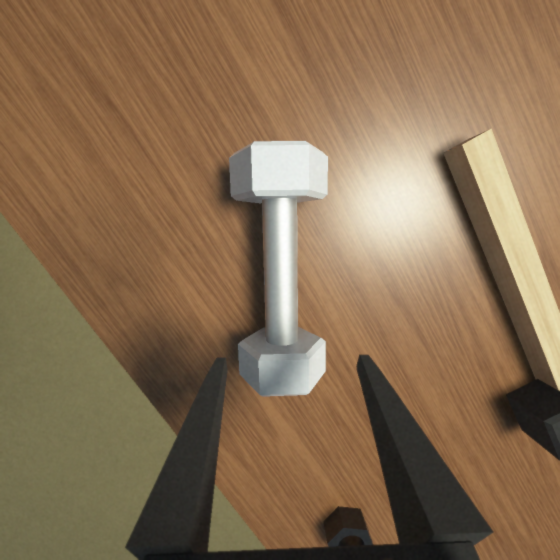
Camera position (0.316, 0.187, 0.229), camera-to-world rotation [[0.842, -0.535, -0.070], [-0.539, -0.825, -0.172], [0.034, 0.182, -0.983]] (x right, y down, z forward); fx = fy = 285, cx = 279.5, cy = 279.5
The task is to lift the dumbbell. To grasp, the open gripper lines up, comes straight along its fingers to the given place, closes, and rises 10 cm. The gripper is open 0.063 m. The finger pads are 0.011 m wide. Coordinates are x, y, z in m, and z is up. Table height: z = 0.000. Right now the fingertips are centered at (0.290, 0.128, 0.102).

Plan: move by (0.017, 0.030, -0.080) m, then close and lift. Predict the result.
It's held firmly, and lifts cleanly.

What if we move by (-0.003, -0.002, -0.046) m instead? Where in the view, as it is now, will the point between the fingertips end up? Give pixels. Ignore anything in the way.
(284, 333)

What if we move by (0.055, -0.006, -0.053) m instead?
(362, 287)
